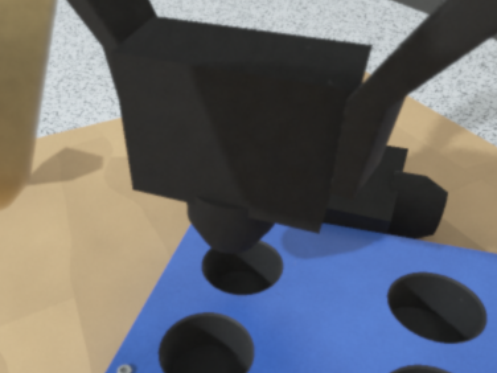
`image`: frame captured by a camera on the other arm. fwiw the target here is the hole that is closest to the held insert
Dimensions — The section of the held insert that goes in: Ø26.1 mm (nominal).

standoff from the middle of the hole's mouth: 19.2 mm
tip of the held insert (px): (230, 233)
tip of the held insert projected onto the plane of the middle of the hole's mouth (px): (231, 276)
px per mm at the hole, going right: 2.9
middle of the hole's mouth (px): (242, 264)
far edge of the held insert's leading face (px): (231, 214)
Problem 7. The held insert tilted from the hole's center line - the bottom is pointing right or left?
left
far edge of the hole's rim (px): (241, 238)
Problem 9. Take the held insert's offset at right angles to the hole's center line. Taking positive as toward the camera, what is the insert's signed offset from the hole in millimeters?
+5.7 mm
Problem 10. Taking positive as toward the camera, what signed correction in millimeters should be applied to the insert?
-5.7 mm
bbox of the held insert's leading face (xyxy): [202, 214, 258, 253]
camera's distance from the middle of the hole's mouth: 14.8 cm
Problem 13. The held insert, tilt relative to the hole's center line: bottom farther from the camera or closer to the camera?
farther
